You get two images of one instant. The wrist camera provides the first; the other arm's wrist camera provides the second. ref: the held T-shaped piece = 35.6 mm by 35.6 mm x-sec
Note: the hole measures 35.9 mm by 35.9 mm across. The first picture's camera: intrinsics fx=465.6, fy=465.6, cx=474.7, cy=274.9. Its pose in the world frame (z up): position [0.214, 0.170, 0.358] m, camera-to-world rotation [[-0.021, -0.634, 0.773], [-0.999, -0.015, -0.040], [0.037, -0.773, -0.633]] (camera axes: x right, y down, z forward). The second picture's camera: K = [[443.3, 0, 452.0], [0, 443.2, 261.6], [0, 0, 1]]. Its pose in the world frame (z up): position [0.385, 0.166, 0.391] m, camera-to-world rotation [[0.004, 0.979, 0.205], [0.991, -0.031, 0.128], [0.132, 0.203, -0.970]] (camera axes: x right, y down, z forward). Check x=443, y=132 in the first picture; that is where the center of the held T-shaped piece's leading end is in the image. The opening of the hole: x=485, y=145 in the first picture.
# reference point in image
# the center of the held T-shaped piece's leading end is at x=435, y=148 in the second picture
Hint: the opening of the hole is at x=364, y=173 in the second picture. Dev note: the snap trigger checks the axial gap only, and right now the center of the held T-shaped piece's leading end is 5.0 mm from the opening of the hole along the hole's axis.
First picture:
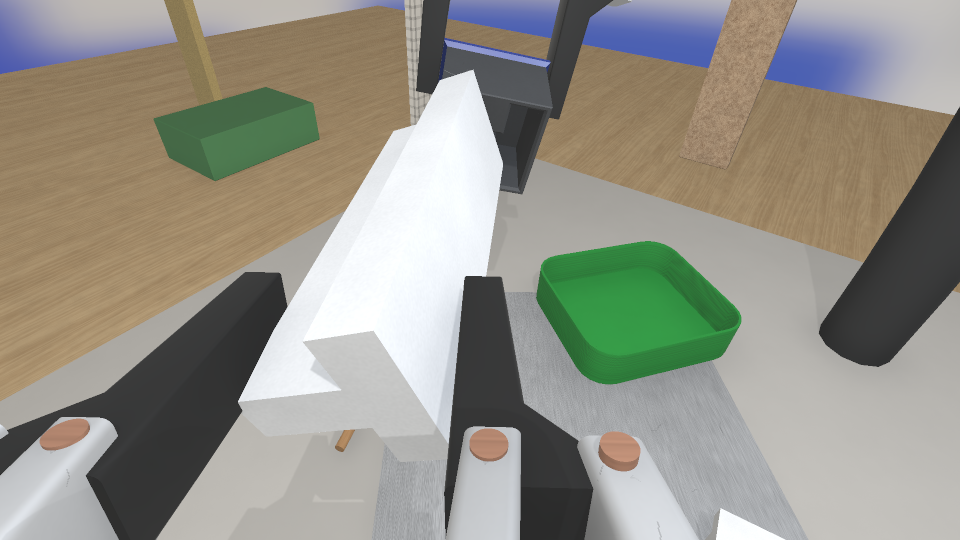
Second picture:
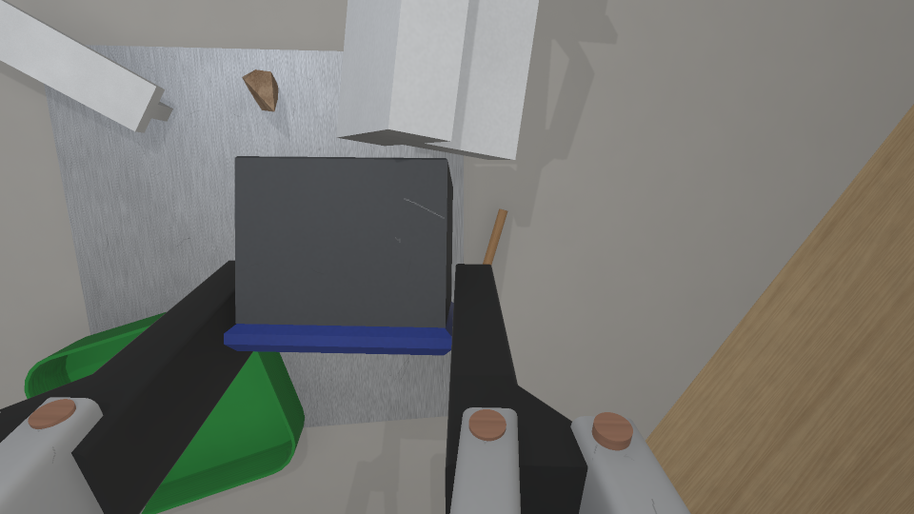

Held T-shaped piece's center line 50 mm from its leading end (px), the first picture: x=413, y=205
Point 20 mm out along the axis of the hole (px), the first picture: x=485, y=176
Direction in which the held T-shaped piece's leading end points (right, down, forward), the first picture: [0.12, -0.65, 0.75]
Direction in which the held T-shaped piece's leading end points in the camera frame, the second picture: [-0.13, 0.98, 0.16]
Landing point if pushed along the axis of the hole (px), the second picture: x=435, y=170
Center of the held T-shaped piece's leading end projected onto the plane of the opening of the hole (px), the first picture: x=444, y=125
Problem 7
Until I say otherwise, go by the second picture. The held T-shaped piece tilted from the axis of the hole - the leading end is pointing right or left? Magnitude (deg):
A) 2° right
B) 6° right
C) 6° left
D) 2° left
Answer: C
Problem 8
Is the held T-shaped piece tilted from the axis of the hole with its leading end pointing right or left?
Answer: Left
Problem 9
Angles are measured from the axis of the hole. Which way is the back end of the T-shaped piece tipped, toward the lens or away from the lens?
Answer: Toward the lens
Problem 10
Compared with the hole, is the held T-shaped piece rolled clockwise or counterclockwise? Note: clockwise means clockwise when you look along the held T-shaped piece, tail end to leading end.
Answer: Counterclockwise
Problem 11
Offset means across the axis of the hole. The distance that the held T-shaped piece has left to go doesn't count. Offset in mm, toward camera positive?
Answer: 7.6 mm
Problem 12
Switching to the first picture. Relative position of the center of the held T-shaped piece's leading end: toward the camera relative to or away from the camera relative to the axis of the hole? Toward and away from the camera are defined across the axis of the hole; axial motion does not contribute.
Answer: Toward
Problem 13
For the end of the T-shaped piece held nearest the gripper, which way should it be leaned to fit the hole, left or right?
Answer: right
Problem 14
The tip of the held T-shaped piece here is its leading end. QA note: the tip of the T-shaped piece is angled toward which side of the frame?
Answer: Right
